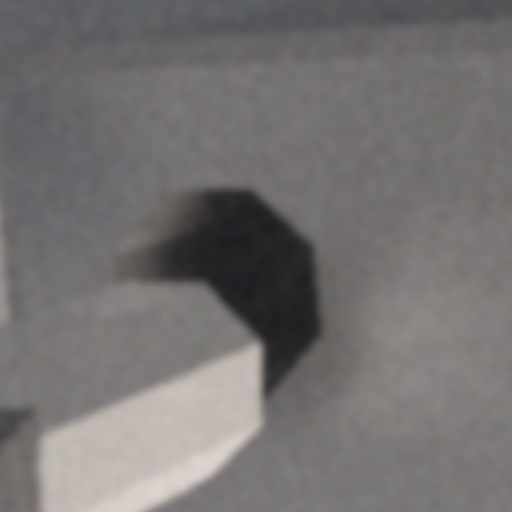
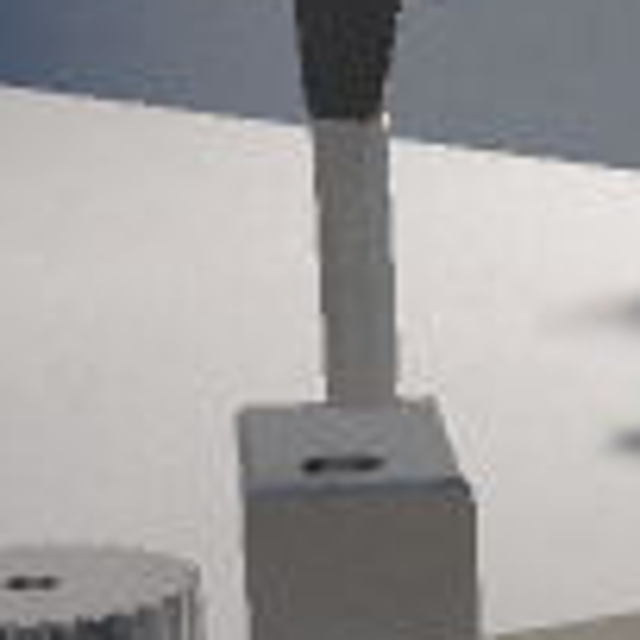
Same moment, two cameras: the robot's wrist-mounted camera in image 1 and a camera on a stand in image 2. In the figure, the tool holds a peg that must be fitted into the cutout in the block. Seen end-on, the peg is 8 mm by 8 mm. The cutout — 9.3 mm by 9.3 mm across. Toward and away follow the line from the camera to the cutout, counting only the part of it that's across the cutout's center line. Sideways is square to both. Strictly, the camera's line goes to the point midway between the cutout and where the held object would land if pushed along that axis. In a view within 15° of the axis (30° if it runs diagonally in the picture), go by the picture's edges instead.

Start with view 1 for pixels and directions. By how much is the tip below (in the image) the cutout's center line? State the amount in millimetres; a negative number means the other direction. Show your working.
Tip at (167, 380), cutout at (216, 294)
Gap along the axis ≈ 6.7 mm
Pushed straight in, it lands at (225, 355)
Its miss has a component of 59.6 px toward the bottom of the picture
Scale that way ≈ 23.11 px/mm
Offset = 59.6 / 23.11 = 2.6 mm
So: 2.6
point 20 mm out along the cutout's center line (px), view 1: (21, 367)
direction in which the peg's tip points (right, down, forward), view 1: [0.15, -0.11, 0.98]
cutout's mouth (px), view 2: (342, 464)
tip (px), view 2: (363, 402)
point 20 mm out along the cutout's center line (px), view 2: (333, 282)
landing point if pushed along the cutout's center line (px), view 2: (366, 463)
